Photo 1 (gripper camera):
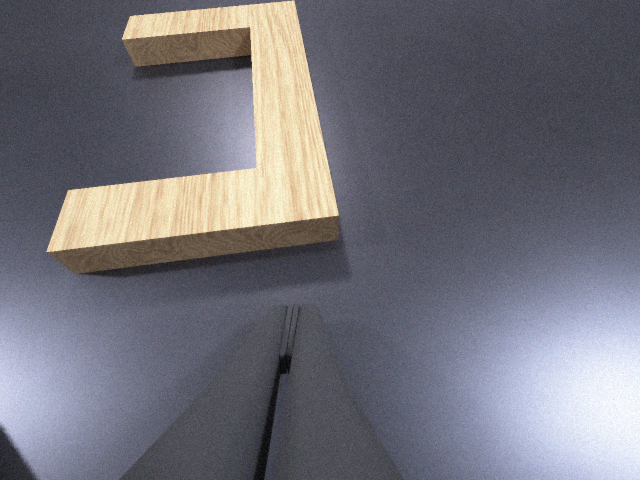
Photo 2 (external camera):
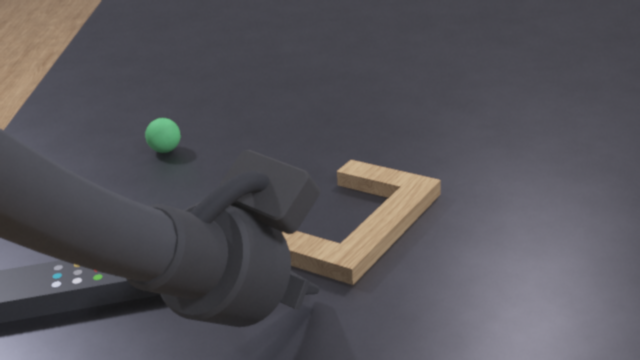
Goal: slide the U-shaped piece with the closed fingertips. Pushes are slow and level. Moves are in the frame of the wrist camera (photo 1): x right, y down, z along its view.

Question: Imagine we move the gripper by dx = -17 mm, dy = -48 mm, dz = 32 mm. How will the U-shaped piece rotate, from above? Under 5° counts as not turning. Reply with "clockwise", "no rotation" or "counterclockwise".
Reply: no rotation
